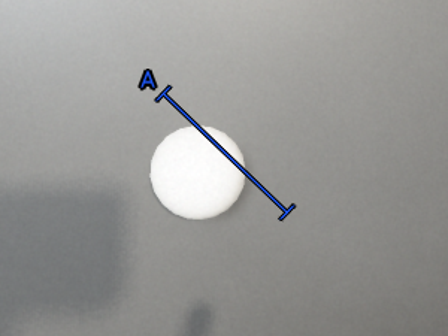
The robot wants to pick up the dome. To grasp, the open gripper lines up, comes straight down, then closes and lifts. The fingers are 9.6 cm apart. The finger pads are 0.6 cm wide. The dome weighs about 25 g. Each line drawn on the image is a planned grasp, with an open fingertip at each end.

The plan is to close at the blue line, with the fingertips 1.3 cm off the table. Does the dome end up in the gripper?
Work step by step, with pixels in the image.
Open fingertips: (163, 93) and (287, 212)
Way in: clear.
The fingers overlap it by 0.8 cm from their tips.
They meet a corner or a slope.
That's too steep for friction to hold.
Answer: No.
